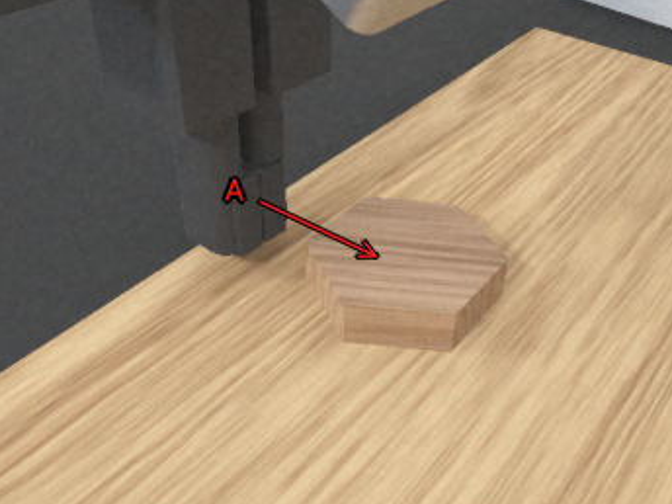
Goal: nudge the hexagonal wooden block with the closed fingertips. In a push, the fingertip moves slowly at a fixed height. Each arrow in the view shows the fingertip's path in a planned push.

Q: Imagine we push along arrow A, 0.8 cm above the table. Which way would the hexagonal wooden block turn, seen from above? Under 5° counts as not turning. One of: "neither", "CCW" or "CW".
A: neither
